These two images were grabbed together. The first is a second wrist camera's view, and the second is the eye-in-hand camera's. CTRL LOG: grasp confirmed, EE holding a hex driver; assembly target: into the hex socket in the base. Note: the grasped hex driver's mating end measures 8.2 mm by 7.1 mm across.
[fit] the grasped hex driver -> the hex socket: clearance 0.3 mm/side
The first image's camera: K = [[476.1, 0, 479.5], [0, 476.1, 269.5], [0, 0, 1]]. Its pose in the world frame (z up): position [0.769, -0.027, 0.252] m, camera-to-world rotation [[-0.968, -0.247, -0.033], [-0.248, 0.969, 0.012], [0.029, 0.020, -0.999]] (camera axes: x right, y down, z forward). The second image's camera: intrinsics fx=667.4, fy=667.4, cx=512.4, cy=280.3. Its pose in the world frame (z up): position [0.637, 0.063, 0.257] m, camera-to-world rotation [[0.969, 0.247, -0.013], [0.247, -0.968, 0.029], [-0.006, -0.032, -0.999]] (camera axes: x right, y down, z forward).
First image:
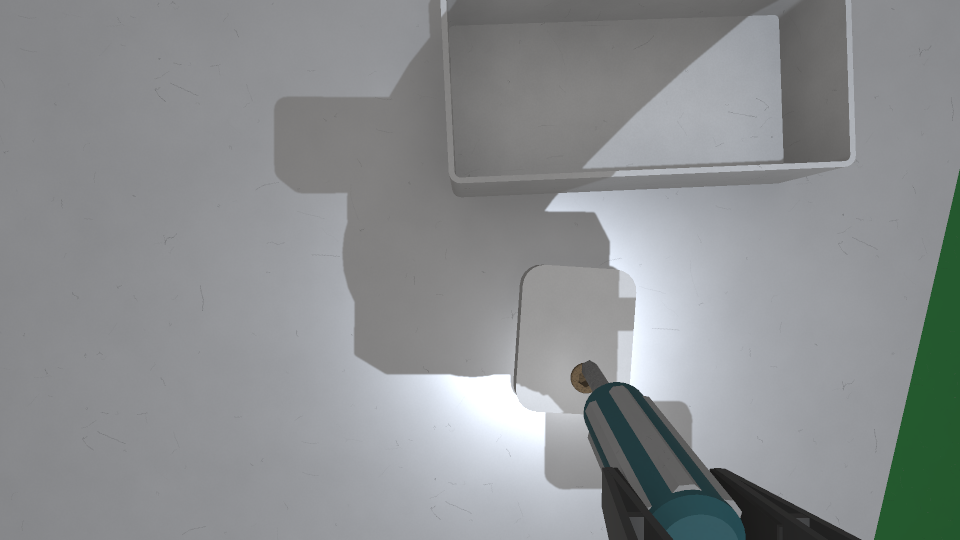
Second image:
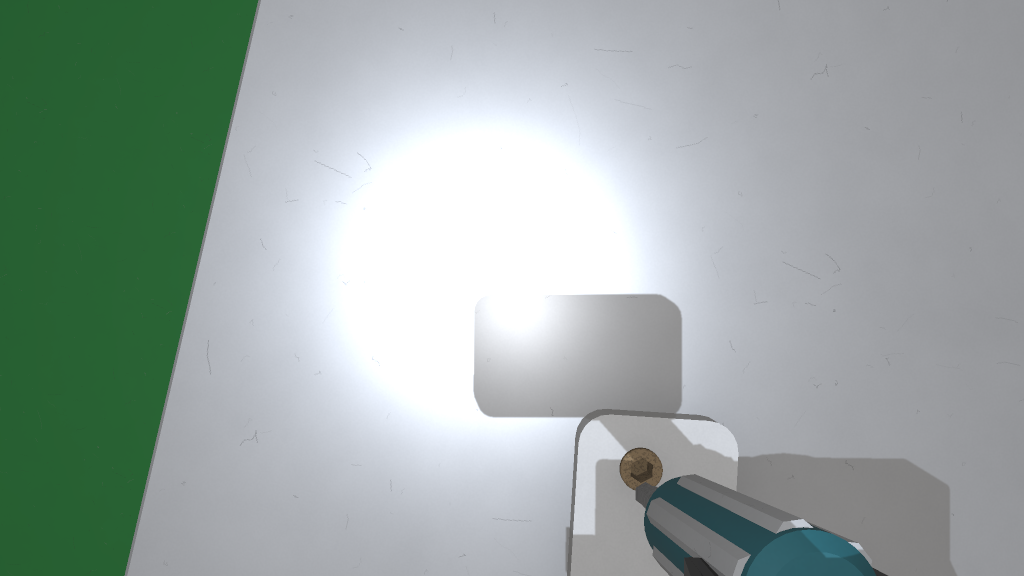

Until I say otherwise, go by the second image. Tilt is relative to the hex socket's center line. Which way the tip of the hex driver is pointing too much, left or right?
It points too much to the left.
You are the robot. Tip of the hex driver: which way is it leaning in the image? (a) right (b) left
b
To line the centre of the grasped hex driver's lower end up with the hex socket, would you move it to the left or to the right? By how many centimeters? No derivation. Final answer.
0.02 cm left
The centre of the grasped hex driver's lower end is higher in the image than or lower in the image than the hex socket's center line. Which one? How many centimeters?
0.68 cm lower
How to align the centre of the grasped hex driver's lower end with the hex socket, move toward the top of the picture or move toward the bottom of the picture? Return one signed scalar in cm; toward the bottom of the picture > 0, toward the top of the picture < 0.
-0.68
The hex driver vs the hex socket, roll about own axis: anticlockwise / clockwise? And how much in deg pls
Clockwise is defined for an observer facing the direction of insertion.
3 degrees anticlockwise
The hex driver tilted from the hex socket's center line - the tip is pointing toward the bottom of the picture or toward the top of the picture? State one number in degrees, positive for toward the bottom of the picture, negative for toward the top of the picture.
7
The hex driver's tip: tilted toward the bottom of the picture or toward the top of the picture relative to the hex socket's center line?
Down
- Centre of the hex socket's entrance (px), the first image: (586, 378)
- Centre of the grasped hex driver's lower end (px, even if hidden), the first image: (588, 367)
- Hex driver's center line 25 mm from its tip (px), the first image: (600, 387)
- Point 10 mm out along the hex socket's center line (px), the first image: (591, 383)
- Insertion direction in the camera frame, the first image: [-0.03, -0.02, 1.00]
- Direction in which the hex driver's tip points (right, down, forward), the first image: [0.02, -0.14, 0.99]
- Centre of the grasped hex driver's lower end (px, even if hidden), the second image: (645, 493)
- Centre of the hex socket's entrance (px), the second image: (641, 470)
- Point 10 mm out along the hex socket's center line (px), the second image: (647, 477)
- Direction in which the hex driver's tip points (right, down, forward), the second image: [-0.04, 0.16, 0.99]
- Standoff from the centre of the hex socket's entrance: 0.53 cm
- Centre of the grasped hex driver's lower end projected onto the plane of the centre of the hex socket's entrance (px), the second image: (642, 489)
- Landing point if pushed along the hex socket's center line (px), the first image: (586, 365)
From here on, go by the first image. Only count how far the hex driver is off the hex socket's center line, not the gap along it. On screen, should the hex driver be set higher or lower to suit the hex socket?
lower
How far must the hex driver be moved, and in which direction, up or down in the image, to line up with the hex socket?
6.8 mm down
